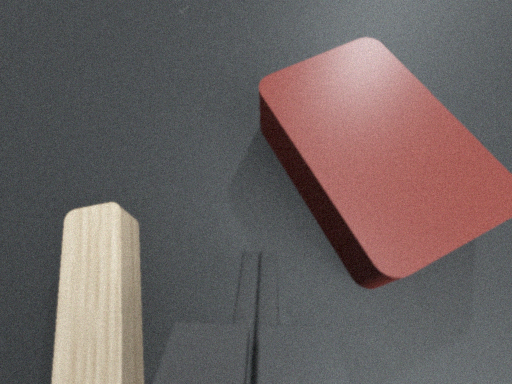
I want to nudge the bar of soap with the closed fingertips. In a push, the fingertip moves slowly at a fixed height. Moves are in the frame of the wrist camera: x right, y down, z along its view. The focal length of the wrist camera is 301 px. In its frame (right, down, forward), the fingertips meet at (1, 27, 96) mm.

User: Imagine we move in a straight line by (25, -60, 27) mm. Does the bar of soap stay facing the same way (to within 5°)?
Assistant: No

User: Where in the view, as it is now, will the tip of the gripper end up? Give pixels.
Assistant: (319, 111)

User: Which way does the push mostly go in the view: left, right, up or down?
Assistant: up

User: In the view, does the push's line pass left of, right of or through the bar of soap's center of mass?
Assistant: Left of it
